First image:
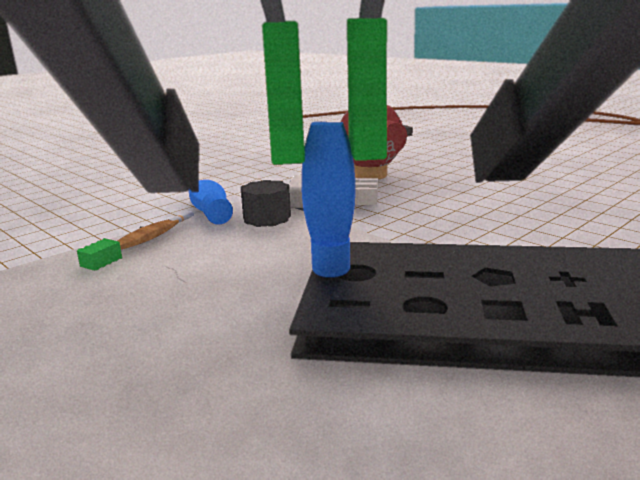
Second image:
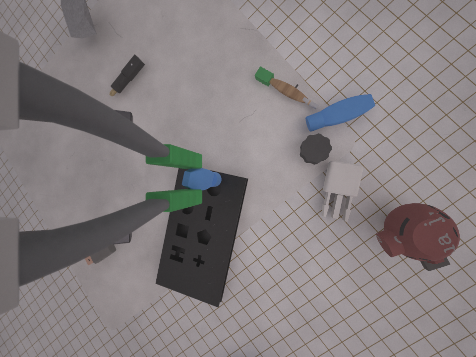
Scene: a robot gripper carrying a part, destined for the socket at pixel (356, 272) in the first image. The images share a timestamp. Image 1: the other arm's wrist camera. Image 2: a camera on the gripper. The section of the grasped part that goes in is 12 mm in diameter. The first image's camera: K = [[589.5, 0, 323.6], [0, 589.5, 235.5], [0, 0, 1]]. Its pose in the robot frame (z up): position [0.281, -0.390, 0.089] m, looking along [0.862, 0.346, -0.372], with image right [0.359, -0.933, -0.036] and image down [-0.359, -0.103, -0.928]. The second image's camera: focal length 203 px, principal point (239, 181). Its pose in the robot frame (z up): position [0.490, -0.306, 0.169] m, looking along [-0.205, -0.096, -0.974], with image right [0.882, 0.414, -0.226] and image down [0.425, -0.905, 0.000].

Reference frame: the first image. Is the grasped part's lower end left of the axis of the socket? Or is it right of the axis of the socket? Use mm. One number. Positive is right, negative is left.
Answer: -7.9

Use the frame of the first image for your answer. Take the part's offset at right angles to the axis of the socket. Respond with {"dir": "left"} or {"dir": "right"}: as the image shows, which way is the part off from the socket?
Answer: {"dir": "left"}

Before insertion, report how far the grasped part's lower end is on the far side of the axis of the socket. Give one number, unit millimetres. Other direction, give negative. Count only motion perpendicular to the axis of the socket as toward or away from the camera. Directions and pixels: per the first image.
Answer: 0.6

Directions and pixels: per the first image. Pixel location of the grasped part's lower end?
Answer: (331, 268)

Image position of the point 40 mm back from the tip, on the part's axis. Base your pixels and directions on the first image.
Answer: (327, 144)

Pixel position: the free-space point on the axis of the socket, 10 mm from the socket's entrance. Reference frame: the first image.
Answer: (355, 243)

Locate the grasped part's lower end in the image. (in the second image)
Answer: (214, 179)

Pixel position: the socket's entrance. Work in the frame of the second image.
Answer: (213, 188)

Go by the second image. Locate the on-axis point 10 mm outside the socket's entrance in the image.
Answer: (209, 189)

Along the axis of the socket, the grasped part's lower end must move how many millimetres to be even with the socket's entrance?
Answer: 1.4 mm

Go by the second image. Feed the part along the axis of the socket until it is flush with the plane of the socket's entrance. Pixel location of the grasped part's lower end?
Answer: (215, 179)

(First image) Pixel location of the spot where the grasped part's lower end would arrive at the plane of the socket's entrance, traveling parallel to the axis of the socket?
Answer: (331, 272)

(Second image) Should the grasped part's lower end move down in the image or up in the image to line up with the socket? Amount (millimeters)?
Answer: Down, 7.8 mm
